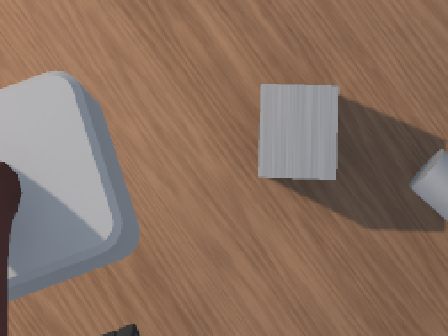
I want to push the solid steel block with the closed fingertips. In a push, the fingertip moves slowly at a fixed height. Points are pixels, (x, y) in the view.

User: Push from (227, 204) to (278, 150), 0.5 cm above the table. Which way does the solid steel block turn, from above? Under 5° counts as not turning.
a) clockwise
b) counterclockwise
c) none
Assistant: c
